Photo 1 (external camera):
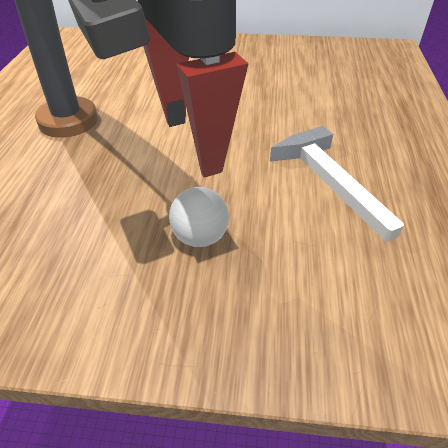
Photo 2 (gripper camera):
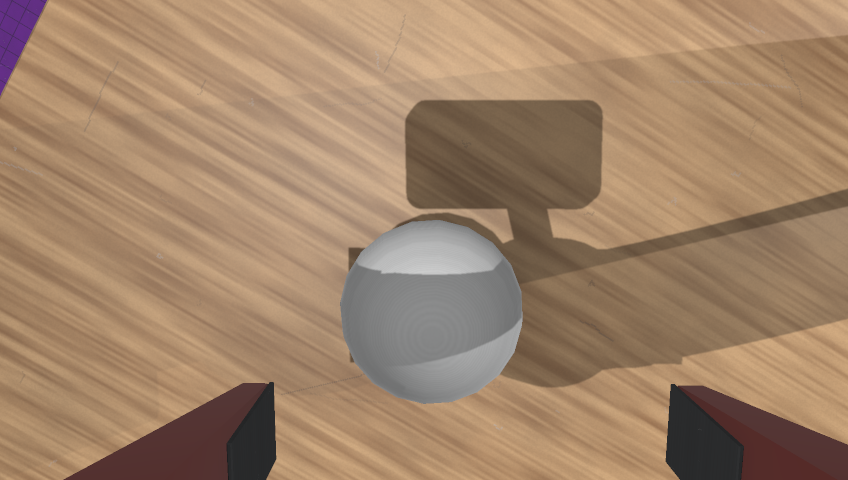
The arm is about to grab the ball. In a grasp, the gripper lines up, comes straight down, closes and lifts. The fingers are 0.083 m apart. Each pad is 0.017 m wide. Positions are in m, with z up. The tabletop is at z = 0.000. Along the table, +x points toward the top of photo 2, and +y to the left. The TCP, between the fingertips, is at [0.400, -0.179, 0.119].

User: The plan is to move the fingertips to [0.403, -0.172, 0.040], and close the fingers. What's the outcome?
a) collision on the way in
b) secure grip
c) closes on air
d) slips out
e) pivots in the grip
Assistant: b

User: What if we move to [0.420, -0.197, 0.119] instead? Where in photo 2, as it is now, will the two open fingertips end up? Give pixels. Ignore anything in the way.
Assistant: [356, 329] and [758, 331]

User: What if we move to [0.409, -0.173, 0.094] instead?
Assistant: [274, 342] and [604, 343]

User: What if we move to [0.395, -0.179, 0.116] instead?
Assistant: [279, 437] and [660, 439]

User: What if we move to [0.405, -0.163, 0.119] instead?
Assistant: [199, 399] and [593, 401]

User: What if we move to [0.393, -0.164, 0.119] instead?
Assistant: [207, 453] and [596, 455]

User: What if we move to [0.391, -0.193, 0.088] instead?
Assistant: [357, 401] and [669, 403]
